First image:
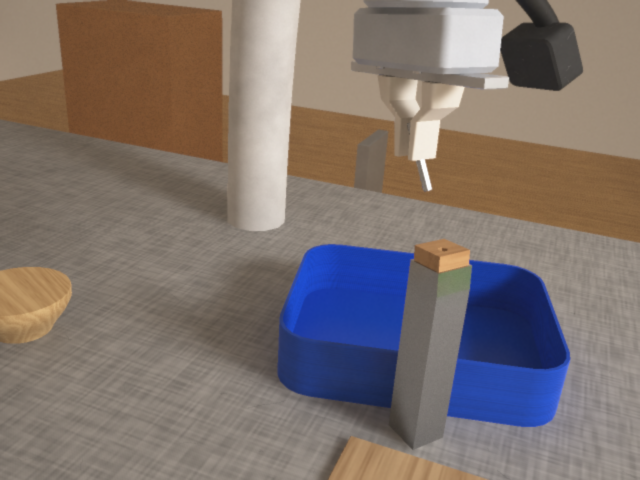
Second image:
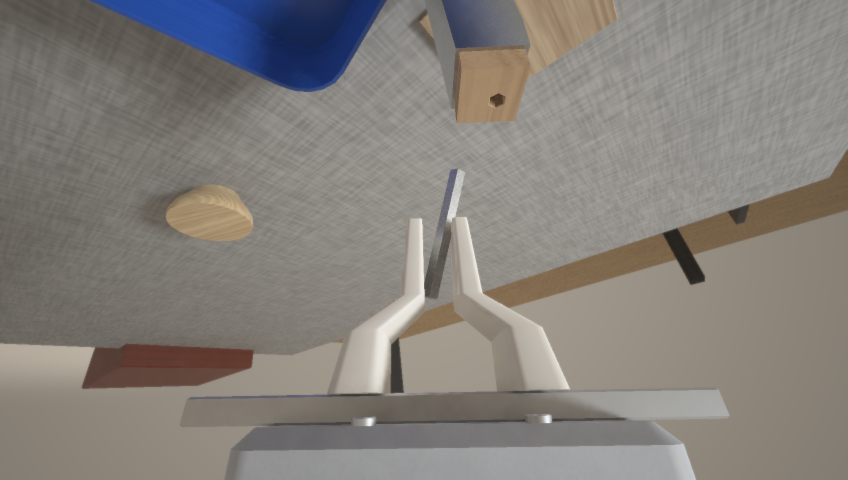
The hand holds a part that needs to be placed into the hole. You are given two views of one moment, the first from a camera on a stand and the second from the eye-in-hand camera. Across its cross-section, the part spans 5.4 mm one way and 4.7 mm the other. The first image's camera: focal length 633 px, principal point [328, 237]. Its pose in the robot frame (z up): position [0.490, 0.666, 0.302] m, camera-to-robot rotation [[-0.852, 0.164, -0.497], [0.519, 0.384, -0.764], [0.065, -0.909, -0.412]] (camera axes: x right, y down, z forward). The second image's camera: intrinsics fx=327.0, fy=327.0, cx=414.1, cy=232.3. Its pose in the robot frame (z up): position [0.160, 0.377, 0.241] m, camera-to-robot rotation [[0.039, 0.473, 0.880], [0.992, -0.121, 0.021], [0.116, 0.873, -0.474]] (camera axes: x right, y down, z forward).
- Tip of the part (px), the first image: [427, 190]
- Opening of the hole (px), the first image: [443, 249]
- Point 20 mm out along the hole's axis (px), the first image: [445, 217]
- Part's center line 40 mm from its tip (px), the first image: [411, 125]
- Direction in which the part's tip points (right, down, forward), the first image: [0.27, 0.94, 0.20]
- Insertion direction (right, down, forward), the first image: [-0.01, 0.94, 0.33]
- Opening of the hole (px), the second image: [496, 100]
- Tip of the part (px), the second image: [457, 171]
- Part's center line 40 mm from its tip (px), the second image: [430, 291]
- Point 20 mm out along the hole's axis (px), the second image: [504, 141]
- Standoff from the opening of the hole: 32.3 mm
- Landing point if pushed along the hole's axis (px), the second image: [450, 103]
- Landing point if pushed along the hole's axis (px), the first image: [424, 241]

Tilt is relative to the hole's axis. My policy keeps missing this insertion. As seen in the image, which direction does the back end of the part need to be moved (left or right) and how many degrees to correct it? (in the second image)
Right, 17 degrees

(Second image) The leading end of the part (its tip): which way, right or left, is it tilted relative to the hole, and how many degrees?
Right, 17°

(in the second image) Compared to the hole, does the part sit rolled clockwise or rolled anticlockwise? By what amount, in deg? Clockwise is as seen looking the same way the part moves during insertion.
0°

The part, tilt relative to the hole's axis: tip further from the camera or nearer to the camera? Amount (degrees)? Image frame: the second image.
Nearer, 7°

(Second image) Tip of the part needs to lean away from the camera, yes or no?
Yes
